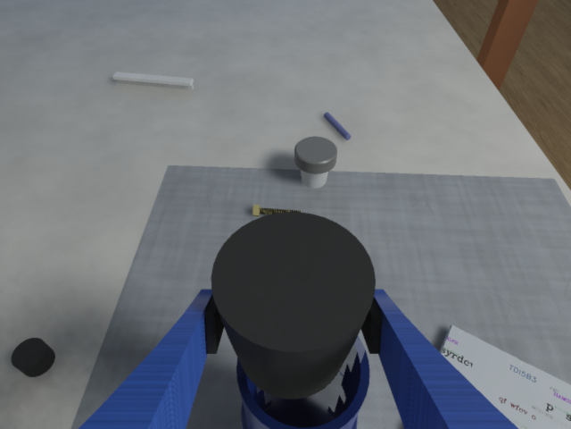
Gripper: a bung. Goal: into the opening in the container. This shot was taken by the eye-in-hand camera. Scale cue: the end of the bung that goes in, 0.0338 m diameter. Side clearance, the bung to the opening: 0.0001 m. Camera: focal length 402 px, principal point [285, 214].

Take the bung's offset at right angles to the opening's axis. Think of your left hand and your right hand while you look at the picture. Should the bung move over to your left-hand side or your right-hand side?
It should move over to the right-hand side.

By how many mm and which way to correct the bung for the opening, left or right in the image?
4 mm right

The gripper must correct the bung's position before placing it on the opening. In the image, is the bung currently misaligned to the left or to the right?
To the left

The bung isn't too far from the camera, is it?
Yes, it is.

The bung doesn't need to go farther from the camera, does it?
No, it doesn't.

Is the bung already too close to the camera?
No
